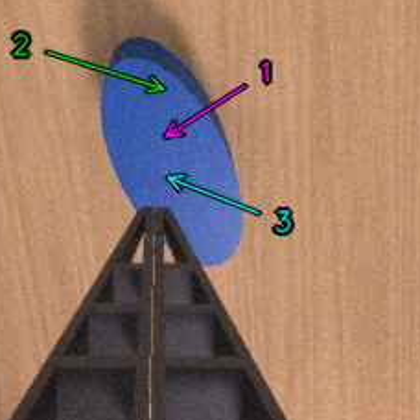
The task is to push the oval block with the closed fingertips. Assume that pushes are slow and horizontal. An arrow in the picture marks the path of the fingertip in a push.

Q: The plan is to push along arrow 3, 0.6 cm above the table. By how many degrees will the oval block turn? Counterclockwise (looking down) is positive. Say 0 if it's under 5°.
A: -27
